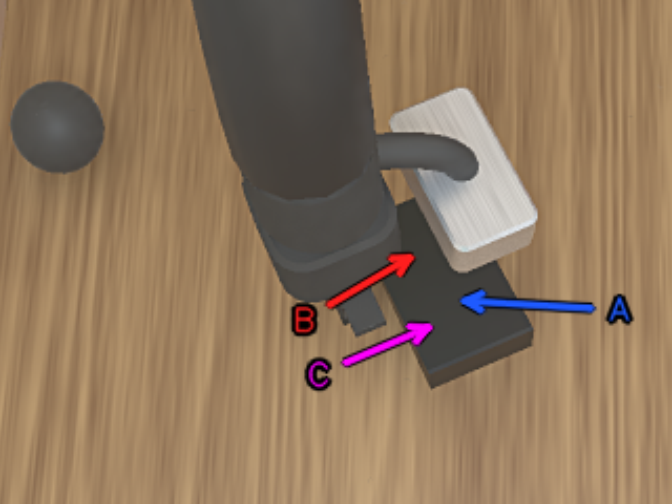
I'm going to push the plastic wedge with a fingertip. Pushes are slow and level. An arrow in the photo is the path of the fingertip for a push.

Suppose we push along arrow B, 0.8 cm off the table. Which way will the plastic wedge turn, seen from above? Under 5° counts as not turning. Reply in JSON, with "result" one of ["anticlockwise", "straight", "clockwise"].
{"result": "clockwise"}

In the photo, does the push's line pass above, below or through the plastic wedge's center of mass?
Above it

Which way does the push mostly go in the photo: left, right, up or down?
right
